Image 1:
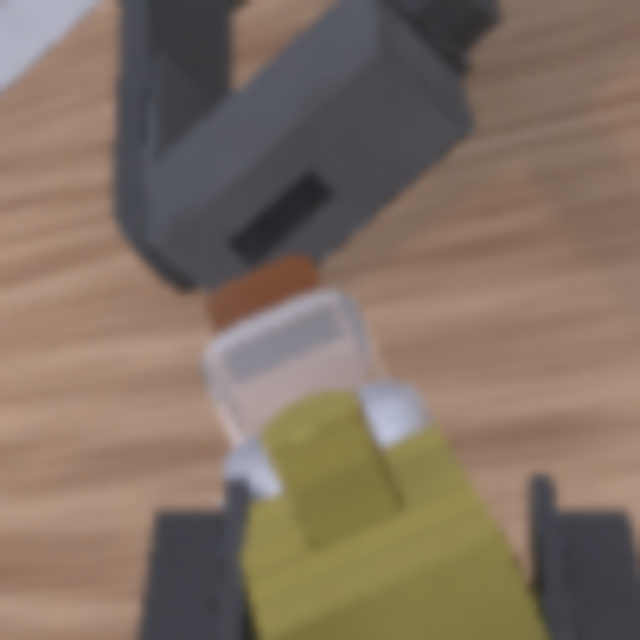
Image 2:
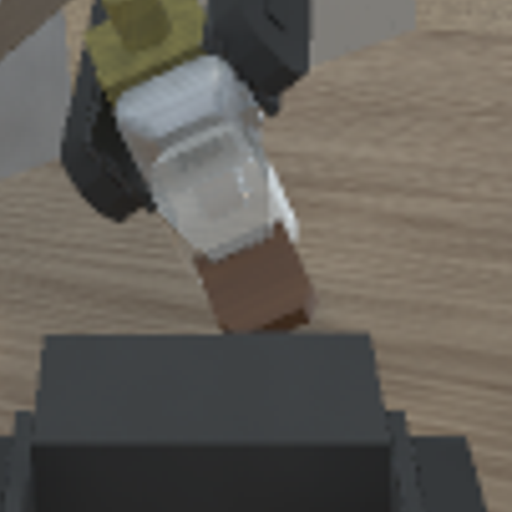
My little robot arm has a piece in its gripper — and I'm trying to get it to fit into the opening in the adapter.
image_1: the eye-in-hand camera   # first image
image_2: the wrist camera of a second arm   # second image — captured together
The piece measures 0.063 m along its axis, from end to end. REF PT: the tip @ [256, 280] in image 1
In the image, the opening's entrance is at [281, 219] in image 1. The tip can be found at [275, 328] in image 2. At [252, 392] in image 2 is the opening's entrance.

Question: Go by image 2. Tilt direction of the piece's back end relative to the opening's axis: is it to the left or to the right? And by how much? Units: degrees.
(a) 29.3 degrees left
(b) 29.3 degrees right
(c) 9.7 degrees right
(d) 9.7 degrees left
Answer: d

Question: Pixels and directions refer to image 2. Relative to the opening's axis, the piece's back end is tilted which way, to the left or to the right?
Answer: Left

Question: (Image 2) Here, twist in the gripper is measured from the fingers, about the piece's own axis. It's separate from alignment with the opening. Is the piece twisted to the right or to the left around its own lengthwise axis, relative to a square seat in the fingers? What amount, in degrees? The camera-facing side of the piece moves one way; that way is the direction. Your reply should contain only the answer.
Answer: 20.6 degrees right

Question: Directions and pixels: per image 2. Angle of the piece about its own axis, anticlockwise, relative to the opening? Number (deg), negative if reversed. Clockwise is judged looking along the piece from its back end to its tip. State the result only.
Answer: -21.5

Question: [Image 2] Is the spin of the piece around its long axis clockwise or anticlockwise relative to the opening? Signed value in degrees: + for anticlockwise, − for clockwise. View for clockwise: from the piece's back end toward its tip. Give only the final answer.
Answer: -21.5
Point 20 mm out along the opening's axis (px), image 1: [288, 334]
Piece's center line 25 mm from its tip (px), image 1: [307, 402]
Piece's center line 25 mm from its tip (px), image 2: [218, 195]
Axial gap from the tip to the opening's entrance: 9 mm
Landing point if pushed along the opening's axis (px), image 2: [281, 385]
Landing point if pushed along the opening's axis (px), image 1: [255, 232]

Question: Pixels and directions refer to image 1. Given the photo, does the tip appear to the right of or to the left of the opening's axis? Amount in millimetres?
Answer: 2 mm left

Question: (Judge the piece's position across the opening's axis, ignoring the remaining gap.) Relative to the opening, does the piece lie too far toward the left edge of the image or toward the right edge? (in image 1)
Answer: It lies too far toward the left edge.
